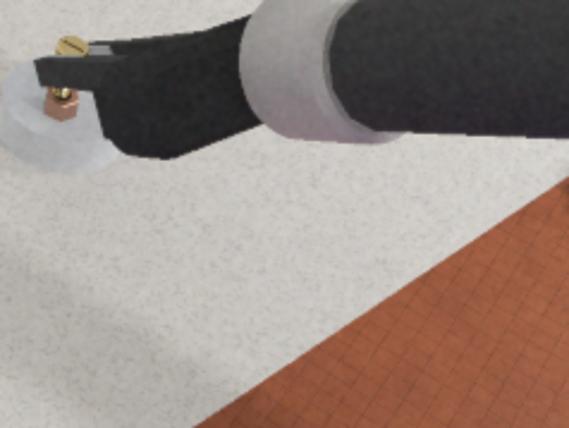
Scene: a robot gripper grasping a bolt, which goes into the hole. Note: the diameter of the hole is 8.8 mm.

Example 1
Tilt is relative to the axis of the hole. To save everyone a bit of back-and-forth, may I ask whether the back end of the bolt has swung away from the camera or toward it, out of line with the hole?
Toward
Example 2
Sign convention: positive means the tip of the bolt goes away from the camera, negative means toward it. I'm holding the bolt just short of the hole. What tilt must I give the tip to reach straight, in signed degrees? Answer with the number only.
-5
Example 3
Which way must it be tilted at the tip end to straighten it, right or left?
right
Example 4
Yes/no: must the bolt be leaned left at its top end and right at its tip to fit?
yes
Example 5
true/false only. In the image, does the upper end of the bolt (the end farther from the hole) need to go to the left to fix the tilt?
true
